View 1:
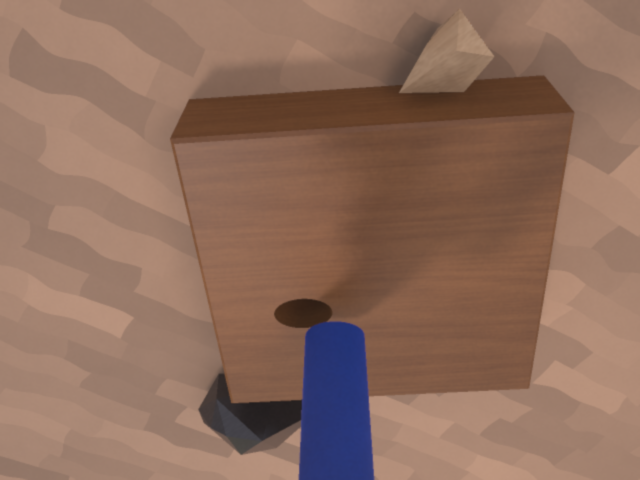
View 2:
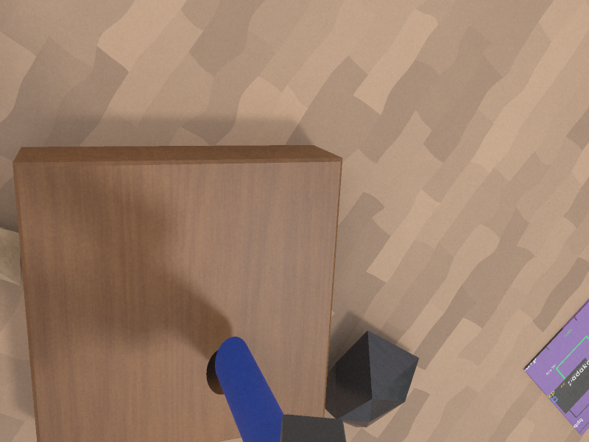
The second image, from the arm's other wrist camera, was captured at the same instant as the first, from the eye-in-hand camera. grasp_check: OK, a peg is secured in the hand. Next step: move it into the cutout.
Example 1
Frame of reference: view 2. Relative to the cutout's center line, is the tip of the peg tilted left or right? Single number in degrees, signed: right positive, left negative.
0
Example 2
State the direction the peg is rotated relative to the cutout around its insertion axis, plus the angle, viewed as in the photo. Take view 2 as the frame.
clockwise, 3°
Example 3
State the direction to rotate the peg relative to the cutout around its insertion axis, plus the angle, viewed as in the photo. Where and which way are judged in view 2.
counterclockwise, 3°
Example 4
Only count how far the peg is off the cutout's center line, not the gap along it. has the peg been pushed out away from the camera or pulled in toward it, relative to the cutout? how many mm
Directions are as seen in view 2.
pulled in toward the camera, 7.1 mm
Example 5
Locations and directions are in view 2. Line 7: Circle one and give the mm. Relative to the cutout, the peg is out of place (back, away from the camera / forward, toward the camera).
Forward, toward the camera, 7.1 mm
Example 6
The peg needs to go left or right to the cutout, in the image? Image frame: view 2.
Left
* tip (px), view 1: x=334, y=336
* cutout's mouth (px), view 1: x=303, y=313
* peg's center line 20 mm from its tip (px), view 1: x=335, y=400
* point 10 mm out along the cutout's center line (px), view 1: x=301, y=341
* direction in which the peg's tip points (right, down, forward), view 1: [0.00, -0.56, 0.83]
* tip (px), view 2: x=232, y=361
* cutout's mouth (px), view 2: x=223, y=371
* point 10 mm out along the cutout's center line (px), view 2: x=231, y=390
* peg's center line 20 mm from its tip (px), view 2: x=252, y=404
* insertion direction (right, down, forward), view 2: [-0.33, -0.28, 0.90]
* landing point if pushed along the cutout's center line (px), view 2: x=225, y=346
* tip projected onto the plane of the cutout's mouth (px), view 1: x=334, y=313
